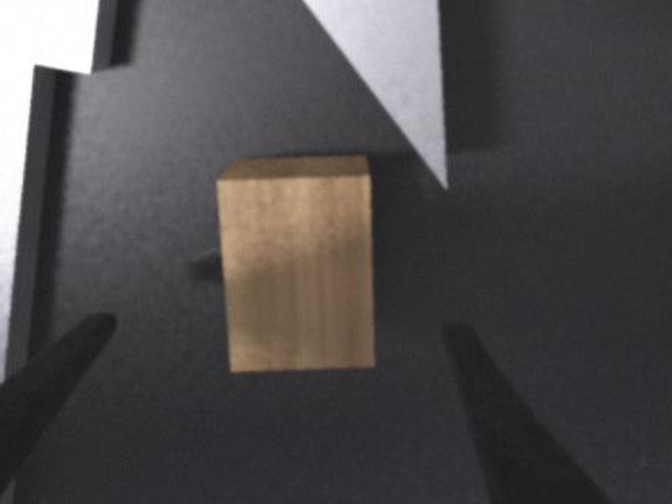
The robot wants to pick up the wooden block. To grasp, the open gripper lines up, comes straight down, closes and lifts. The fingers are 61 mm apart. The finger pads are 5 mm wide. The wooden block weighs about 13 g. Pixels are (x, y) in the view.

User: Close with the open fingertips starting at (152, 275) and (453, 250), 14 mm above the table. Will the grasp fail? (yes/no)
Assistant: no
